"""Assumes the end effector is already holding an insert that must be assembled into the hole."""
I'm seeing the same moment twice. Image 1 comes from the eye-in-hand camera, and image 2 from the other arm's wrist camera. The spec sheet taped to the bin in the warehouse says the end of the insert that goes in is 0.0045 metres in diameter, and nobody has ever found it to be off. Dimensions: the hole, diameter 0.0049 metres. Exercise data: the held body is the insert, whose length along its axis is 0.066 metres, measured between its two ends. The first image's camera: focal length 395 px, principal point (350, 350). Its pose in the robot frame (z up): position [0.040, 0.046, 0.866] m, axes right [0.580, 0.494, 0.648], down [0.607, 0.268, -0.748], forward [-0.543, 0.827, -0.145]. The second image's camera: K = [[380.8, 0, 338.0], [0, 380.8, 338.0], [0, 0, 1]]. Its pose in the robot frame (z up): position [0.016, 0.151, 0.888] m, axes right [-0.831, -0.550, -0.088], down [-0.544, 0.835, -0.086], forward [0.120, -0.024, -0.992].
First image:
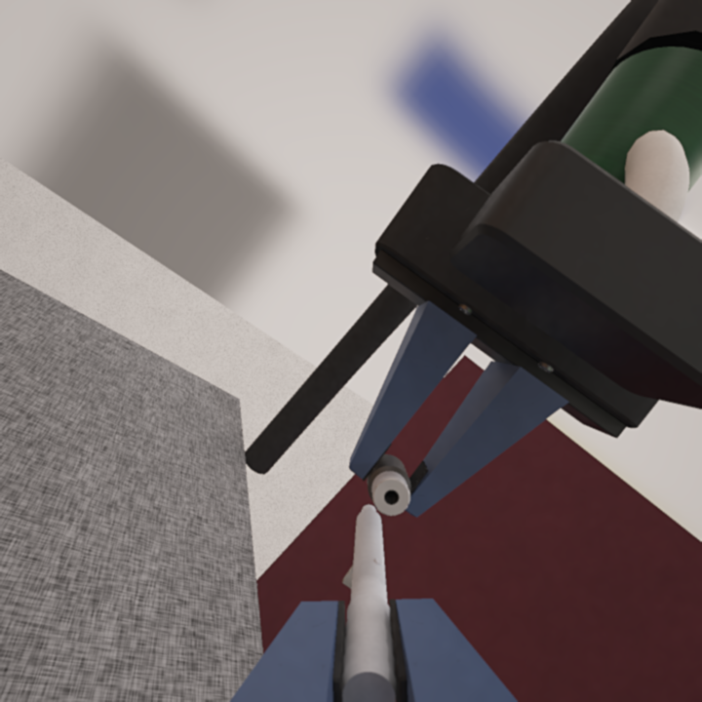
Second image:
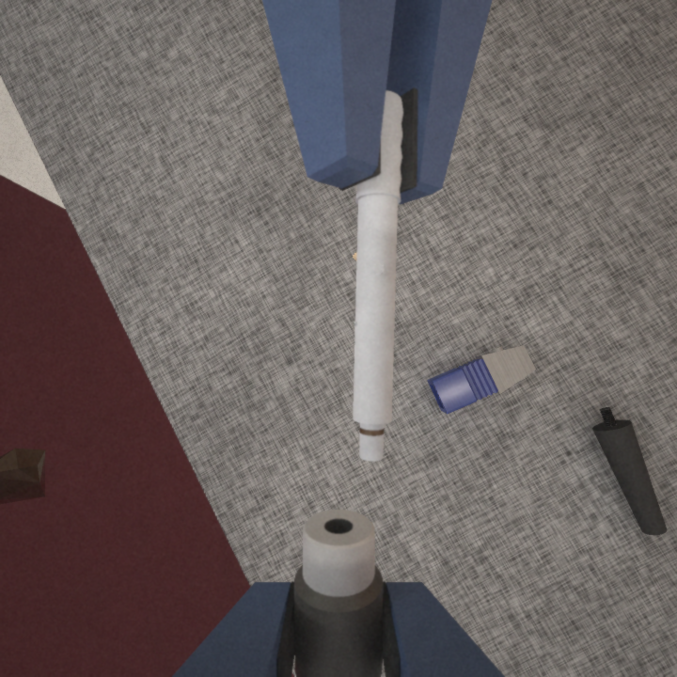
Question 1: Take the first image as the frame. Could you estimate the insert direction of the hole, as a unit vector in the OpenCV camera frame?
[0.02, -0.01, 1.00]

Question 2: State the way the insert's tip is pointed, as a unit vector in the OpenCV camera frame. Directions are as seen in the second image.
[-0.02, 1.00, 0.03]

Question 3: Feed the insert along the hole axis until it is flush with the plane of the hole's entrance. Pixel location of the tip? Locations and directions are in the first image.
(368, 498)

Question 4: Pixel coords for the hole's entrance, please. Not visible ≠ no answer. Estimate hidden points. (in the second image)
(338, 526)

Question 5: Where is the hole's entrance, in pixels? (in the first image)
(391, 497)

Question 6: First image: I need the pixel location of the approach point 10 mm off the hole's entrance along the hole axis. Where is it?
(394, 509)

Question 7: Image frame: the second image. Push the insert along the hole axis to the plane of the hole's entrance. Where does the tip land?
(370, 511)

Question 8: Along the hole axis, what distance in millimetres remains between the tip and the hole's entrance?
10.6 mm

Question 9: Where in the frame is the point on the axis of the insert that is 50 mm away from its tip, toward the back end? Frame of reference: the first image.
(368, 621)

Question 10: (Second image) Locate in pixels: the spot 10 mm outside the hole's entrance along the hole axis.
(338, 470)

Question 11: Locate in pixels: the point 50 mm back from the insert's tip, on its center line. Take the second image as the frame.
(378, 192)

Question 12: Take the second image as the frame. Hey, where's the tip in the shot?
(371, 457)

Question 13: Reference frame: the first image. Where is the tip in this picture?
(368, 511)

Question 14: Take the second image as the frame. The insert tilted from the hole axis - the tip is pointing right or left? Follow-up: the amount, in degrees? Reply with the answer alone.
Left, 1°

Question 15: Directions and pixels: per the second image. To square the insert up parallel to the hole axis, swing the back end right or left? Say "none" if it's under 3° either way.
none
